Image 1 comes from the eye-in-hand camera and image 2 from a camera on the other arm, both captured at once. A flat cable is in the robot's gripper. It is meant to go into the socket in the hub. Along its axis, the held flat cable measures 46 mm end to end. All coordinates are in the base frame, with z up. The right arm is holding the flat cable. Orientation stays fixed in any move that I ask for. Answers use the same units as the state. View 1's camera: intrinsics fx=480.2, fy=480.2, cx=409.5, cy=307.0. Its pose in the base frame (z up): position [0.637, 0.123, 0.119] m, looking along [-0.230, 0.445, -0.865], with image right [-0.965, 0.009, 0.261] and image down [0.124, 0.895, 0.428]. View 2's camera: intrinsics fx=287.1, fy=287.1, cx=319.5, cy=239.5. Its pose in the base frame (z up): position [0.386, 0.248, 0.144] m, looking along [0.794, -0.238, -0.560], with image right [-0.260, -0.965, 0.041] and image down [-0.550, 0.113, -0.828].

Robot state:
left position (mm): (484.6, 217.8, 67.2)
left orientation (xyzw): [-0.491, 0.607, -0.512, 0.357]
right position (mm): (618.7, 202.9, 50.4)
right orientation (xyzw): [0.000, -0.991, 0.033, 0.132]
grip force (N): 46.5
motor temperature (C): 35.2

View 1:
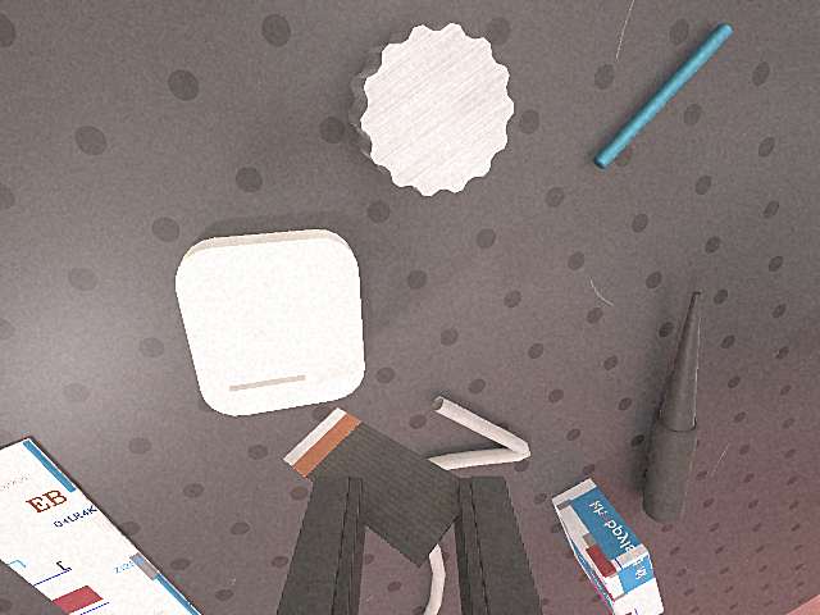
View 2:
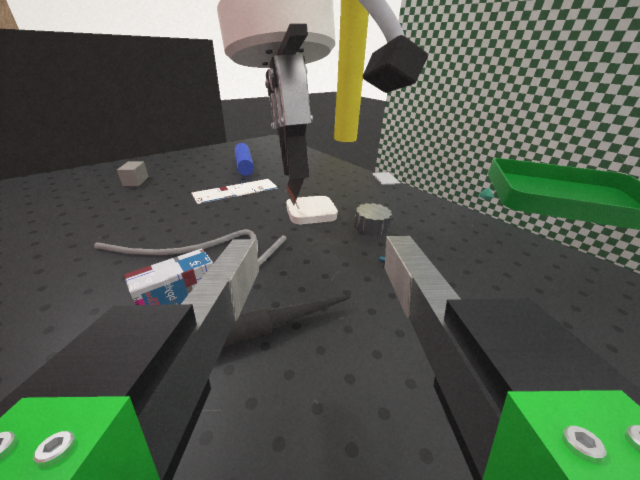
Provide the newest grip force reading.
46.5 N
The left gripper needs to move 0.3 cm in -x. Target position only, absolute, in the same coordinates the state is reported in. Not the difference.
(481.6, 217.8, 67.2)
